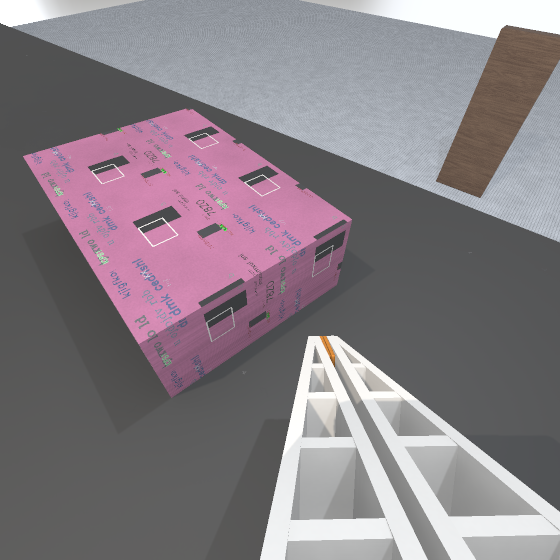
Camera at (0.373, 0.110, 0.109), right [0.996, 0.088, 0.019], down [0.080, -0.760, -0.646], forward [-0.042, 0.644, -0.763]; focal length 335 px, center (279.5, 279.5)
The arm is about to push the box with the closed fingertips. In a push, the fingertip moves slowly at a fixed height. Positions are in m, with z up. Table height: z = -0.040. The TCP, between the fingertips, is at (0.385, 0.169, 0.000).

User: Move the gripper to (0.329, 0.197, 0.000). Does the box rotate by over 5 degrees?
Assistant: Yes.

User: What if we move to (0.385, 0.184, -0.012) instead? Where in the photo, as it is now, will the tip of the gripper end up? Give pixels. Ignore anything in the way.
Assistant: (319, 335)

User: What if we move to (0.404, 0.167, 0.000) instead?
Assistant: (374, 365)
